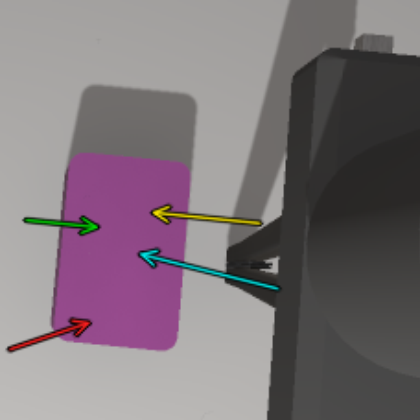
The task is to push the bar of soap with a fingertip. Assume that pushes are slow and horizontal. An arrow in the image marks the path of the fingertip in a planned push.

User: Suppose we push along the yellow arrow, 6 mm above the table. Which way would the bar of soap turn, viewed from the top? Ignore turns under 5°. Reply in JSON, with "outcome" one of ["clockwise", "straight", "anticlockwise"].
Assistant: {"outcome": "anticlockwise"}
